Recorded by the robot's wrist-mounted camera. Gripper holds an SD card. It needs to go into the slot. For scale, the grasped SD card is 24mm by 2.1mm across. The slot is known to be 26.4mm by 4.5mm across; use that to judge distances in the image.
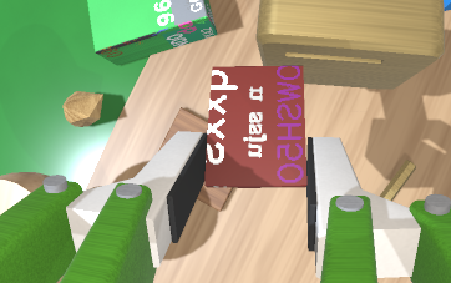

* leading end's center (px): [257, 67]
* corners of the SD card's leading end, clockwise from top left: [212, 66], [303, 65], [303, 69], [213, 70]
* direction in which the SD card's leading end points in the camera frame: [-0.03, -0.88, 0.48]
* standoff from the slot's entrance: 4.3 mm
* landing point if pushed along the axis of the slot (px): [259, 51]
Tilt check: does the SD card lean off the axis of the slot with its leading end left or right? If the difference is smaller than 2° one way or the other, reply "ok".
left
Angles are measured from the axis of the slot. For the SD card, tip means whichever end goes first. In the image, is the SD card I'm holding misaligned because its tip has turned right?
No
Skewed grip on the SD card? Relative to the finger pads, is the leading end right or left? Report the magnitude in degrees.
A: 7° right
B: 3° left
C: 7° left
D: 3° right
B
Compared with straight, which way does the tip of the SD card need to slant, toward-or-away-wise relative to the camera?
Toward the camera
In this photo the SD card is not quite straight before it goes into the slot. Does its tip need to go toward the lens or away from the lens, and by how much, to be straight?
Toward the lens, 18°
